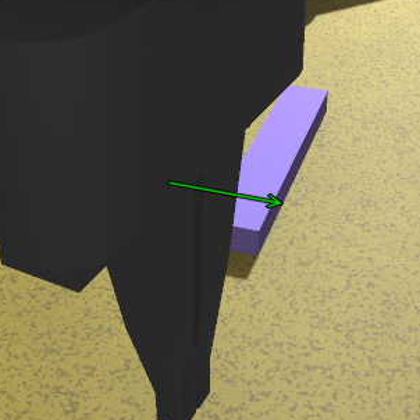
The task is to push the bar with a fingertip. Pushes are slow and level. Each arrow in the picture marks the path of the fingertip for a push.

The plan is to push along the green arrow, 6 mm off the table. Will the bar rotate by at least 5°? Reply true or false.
true
